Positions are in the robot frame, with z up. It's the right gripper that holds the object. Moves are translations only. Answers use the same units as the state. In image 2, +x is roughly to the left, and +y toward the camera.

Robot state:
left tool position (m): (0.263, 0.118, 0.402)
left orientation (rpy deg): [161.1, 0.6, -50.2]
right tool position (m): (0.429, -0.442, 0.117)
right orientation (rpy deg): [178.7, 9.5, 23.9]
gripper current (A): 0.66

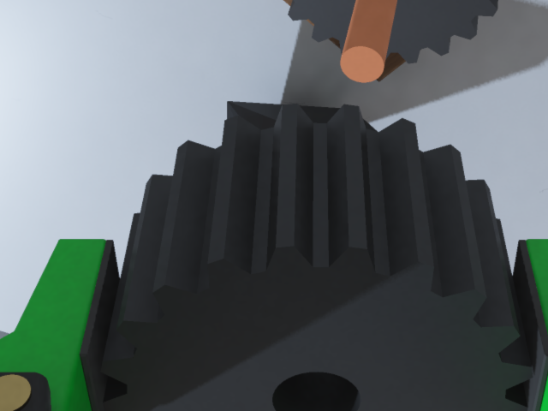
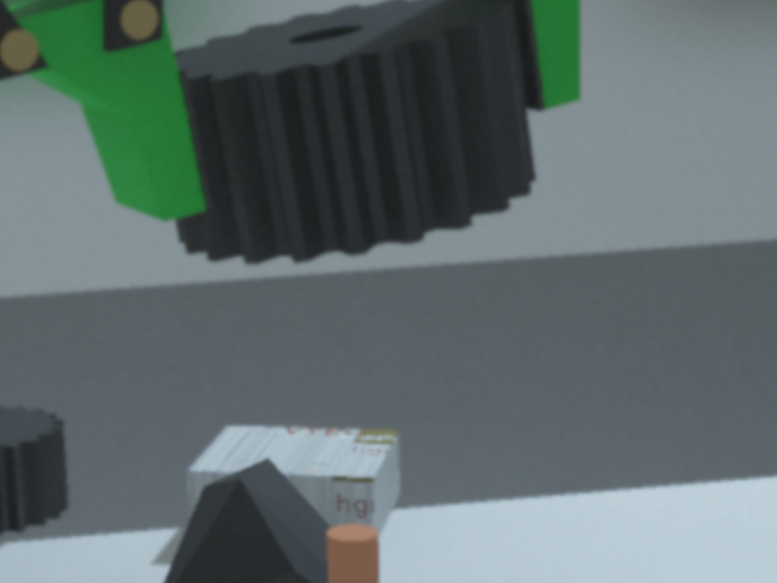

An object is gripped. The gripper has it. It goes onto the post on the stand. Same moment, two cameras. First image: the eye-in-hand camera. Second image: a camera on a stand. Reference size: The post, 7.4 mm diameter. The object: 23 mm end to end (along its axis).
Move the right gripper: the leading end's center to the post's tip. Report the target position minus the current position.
(0.001, -0.003, -0.047)
